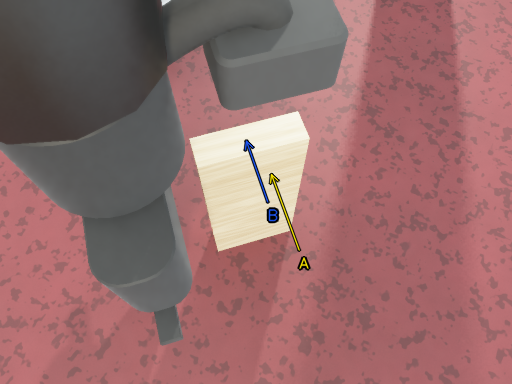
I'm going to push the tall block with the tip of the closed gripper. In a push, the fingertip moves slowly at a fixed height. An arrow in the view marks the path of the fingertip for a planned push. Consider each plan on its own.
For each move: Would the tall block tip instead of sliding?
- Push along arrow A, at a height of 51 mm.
Yes.
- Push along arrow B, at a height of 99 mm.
Yes.
